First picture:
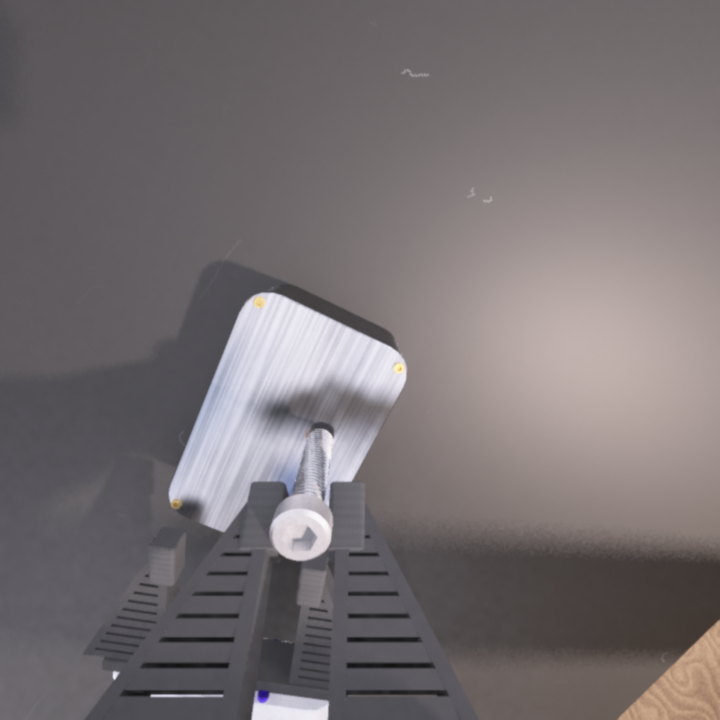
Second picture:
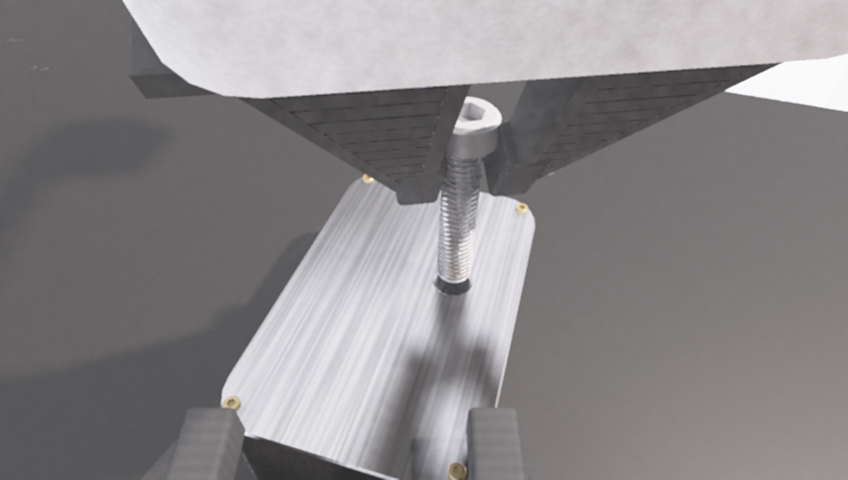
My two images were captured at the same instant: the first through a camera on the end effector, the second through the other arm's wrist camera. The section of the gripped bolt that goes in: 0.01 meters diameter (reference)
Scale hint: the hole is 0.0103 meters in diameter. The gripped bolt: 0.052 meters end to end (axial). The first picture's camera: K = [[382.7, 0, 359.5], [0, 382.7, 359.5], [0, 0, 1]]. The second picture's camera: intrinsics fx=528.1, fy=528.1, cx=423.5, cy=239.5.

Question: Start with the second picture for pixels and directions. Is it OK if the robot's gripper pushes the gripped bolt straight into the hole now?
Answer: Yes. It's lined up and straight, so slide it straight in.

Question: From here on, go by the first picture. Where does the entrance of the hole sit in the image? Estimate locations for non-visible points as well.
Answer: (321, 435)

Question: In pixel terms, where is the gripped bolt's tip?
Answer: (320, 440)

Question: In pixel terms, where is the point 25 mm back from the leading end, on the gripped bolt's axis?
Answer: (312, 477)

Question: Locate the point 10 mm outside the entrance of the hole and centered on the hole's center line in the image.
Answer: (318, 447)

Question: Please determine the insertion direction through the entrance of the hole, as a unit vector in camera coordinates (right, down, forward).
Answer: [0.00, -0.28, 0.96]

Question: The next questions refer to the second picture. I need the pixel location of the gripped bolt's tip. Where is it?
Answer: (453, 270)

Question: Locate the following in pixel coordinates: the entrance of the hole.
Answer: (452, 280)

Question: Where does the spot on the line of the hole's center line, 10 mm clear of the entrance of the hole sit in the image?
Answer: (454, 256)

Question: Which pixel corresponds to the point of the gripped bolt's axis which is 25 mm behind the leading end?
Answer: (459, 204)

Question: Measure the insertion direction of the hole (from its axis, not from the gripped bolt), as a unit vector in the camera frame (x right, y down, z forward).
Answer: [-0.02, 0.71, 0.70]

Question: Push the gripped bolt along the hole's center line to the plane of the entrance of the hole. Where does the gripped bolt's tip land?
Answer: (453, 280)

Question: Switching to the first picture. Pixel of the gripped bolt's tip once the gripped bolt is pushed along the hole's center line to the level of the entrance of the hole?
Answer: (321, 435)

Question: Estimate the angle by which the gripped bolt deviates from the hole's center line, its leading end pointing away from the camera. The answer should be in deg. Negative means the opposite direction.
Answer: 0.5
